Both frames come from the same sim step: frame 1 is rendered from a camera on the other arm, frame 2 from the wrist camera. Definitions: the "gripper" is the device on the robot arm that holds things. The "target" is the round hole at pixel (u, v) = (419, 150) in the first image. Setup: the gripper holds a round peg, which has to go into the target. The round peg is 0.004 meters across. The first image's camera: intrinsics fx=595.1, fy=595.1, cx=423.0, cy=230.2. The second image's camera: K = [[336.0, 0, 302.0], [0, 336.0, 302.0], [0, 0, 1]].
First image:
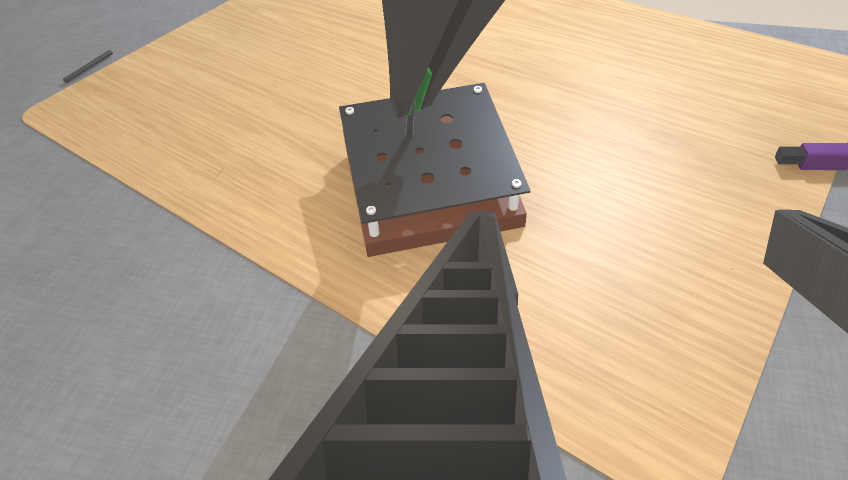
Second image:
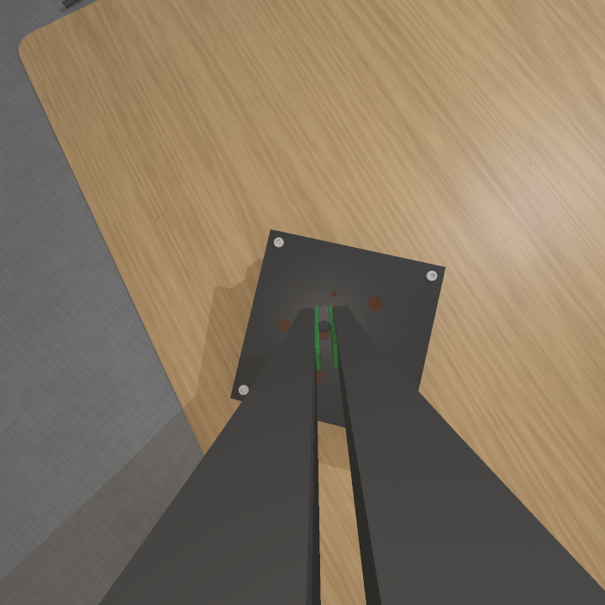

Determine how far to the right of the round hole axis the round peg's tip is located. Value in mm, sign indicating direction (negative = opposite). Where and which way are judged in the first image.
-4.8
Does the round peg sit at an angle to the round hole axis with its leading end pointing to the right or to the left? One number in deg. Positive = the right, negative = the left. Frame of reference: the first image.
-4.2
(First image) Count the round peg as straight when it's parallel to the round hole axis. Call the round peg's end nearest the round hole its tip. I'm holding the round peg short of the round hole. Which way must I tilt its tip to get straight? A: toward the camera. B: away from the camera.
A
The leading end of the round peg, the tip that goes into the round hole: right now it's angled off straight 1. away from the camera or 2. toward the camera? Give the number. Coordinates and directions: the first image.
1
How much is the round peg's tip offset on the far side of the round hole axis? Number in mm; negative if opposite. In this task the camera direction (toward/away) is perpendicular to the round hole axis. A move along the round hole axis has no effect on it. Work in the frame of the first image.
+10.5
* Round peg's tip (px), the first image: (409, 135)
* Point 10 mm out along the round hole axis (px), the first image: (418, 136)
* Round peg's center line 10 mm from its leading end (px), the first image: (409, 123)
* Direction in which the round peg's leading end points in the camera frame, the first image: [-0.06, 0.47, 0.88]
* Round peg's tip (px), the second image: (323, 309)
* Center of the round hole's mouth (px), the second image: (324, 334)
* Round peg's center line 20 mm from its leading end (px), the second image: (324, 316)
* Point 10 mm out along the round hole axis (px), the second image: (324, 335)
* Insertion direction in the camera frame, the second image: [0.06, 0.05, 1.00]
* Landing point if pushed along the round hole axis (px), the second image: (323, 309)
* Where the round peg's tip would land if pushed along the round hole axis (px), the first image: (409, 136)
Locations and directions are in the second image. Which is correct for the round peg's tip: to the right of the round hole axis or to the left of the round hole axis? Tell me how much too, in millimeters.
Left, 0.3 mm
